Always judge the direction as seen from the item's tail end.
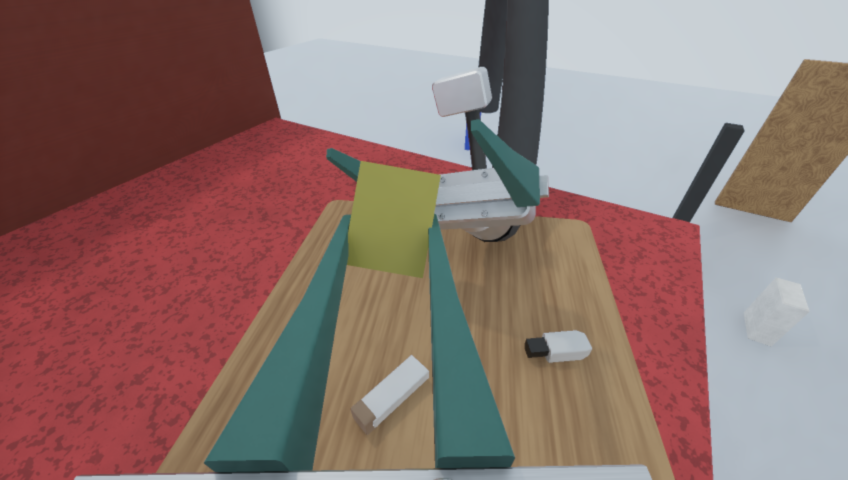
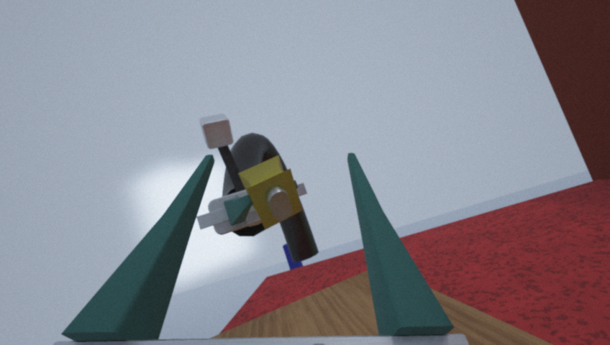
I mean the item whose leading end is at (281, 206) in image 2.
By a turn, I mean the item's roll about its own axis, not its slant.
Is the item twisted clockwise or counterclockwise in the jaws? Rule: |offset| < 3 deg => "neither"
Clockwise
